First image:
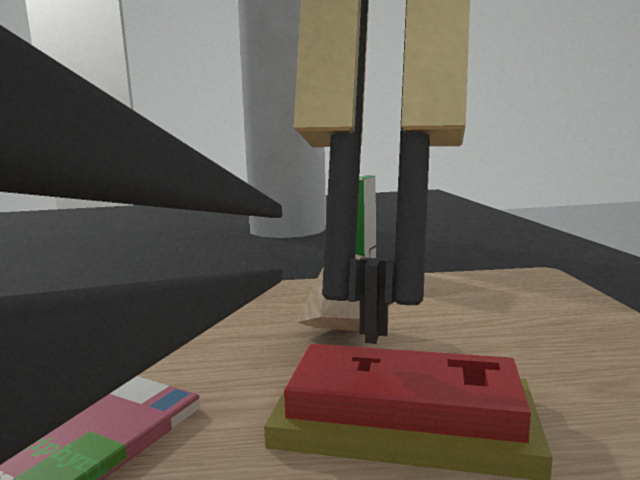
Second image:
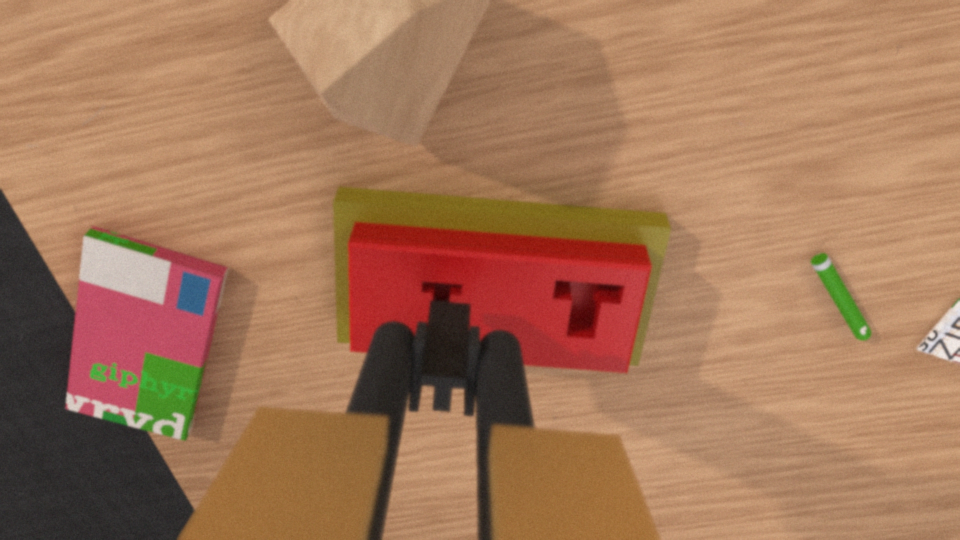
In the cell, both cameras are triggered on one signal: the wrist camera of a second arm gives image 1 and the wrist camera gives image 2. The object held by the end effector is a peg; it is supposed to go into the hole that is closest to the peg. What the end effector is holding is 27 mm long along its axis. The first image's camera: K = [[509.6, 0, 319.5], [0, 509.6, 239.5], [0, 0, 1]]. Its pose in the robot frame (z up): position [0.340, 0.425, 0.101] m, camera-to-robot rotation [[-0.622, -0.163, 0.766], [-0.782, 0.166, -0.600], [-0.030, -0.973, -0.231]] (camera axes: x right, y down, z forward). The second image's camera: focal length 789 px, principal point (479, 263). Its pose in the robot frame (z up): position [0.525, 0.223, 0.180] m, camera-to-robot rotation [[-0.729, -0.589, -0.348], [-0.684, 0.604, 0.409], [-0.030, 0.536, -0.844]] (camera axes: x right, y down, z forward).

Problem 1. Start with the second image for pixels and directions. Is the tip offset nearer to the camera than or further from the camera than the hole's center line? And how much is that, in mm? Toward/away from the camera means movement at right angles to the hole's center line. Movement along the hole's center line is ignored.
2 mm nearer

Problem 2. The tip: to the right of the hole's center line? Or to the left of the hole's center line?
Right

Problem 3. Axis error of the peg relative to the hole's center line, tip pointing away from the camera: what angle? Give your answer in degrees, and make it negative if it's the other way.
0

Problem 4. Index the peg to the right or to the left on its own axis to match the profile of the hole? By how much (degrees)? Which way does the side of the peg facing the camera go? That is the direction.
1° left
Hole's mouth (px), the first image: (364, 364)
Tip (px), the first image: (372, 337)
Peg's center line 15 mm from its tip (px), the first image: (372, 296)
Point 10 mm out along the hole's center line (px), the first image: (364, 337)
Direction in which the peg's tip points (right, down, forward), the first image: [0.02, 0.97, 0.23]
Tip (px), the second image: (449, 318)
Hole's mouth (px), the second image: (441, 299)
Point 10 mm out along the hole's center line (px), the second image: (438, 323)
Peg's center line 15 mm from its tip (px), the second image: (445, 358)
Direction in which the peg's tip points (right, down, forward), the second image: [0.02, -0.54, 0.84]
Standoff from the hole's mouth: 9 mm
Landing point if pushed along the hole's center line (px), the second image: (451, 295)
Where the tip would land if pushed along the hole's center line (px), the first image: (372, 363)
